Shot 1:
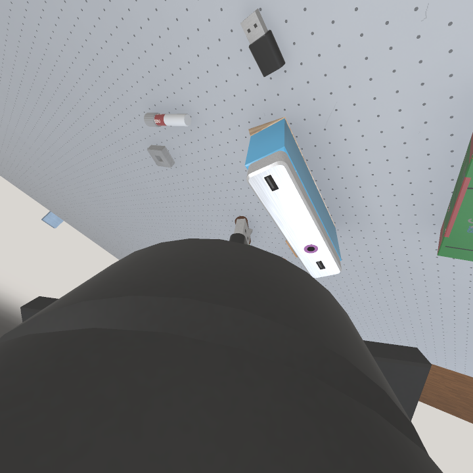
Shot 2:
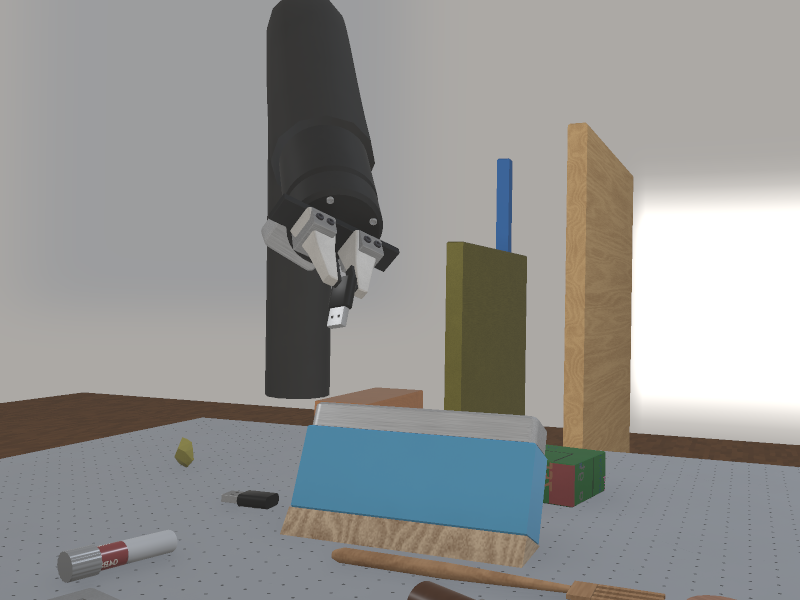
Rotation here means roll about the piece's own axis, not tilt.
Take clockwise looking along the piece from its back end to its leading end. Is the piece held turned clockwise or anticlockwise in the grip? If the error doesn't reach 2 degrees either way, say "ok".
anticlockwise

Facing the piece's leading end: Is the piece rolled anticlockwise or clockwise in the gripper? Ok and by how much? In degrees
16 degrees clockwise

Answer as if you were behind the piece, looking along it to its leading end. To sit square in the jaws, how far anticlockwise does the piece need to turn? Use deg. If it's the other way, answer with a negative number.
-16

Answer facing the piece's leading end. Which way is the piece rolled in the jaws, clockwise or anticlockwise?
clockwise
